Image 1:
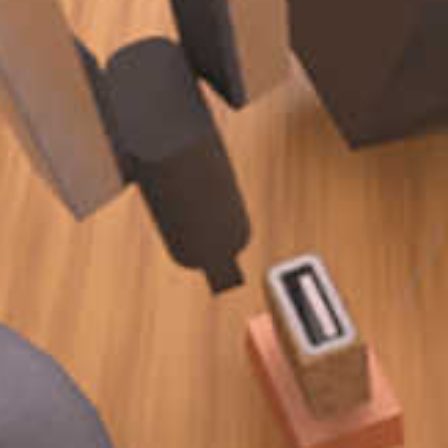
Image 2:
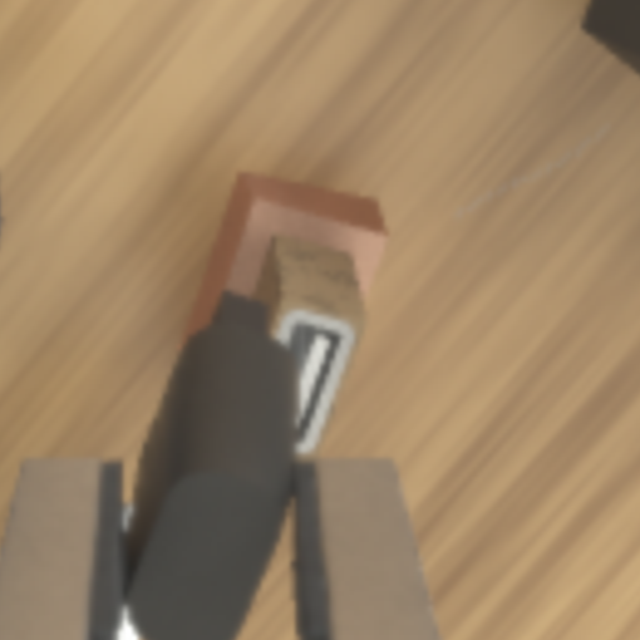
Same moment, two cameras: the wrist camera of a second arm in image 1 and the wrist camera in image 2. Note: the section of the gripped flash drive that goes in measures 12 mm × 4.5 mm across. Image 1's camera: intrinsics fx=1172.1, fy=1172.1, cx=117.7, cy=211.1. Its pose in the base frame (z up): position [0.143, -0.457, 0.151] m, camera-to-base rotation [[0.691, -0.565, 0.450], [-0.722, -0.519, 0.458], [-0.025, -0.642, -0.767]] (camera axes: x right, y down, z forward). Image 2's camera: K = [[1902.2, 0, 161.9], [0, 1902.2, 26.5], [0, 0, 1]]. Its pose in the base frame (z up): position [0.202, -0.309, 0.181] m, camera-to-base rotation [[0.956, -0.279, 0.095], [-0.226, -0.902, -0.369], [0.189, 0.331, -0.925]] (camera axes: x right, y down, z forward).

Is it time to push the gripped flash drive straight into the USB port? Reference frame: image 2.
Not yet. Tilt the gripped flash drive's rear end 5° right, pivoting on its tip. Roll it 2° counterclockwise, as seen from its rear end. Move the gripped flash drive 6.7 mm right and 9.1 mm farther from the camera. Then push it straight in.

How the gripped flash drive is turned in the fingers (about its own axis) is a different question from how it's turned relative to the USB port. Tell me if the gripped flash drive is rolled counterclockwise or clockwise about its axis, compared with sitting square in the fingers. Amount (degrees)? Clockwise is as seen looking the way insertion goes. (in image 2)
Clockwise, 20°
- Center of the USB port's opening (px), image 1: [311, 303]
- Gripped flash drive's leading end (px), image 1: [215, 253]
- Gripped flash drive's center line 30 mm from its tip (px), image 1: [161, 114]
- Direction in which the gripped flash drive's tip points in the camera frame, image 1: [0.26, 0.52, 0.82]
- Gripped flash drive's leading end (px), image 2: [224, 351]
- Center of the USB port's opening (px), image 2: [299, 382]
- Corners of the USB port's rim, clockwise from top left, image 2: [295, 320], [342, 333], [303, 443], [257, 430]
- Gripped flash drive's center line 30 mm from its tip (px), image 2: [205, 540]
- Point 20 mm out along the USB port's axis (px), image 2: [314, 488]
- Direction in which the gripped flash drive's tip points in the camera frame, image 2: [0.08, -0.32, 0.95]
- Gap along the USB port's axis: 10.2 mm
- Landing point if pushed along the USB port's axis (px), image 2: [221, 303]
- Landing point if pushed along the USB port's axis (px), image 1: [227, 295]
